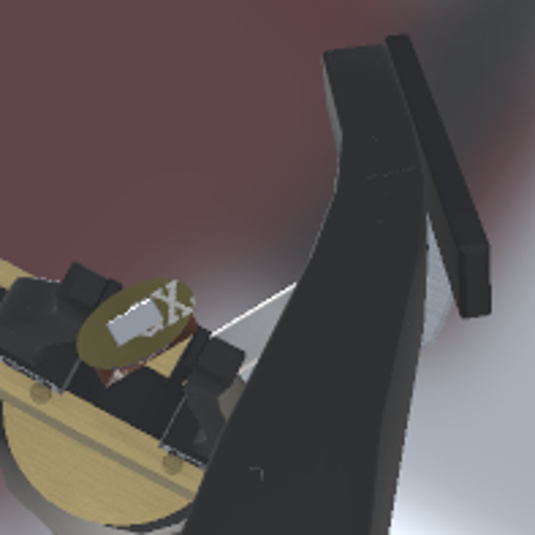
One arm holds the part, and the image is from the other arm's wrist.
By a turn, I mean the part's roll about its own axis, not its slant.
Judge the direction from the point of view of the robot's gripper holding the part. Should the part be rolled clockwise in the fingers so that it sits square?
yes

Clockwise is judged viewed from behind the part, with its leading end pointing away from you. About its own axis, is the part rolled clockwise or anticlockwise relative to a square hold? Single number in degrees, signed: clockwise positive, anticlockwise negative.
-31

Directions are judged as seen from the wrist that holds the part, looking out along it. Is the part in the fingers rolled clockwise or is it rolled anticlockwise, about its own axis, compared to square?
anticlockwise

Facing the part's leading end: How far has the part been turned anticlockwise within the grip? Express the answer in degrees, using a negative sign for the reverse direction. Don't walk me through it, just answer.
-31
